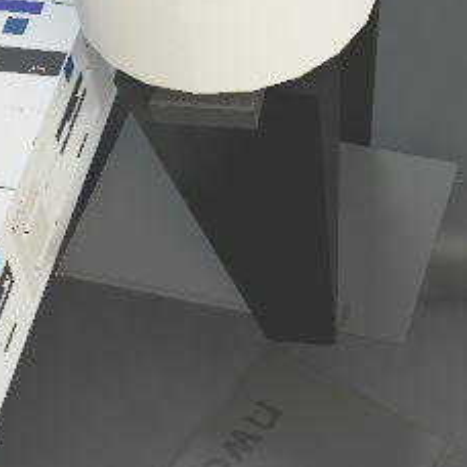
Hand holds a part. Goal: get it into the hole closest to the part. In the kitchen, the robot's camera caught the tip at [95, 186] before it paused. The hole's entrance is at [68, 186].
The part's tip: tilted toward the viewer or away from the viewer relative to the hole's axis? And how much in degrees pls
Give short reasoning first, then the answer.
If it were straight, the part would be seen about 73° from end-on
It's seen about 70° from end-on
Its rear end leans 73 - 70 = 3° toward the viewer, so its tip points away from the viewer
Final answer: away, 3 degrees

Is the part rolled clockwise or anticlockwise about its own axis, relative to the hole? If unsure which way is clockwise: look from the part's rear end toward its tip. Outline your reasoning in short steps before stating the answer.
Across its tip, its midline runs from [57, 270] to [131, 109]
Matched to the hole, that would run from [56, 267] to [131, 111]
So it's rolled about 2° anticlockwise
Final answer: anticlockwise

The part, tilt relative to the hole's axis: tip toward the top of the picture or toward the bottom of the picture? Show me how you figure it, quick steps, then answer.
Tip at [95, 186]
50 mm back along its center line: [288, 224]
If it were straight, that would be at [293, 208]
The difference has a component of 15.9 px toward the bottom of the picture
At about 4.12 px/mm, that's 15.9 / 4.12 = 3.9 mm
Its rear end leans asin(3.9 / 50) = 4° that way, so its tip points toward the top of the picture
Final answer: up
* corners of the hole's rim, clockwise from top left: [98, 99], [100, 106], [35, 279], [33, 272]
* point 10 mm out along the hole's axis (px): [107, 190]
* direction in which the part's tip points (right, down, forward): [-0.97, -0.17, 0.19]
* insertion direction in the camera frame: [-0.98, -0.10, 0.14]

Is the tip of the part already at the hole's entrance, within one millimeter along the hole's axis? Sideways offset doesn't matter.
no
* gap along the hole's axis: 6.9 mm
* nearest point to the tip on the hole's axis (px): [95, 189]
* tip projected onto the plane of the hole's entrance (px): [68, 183]
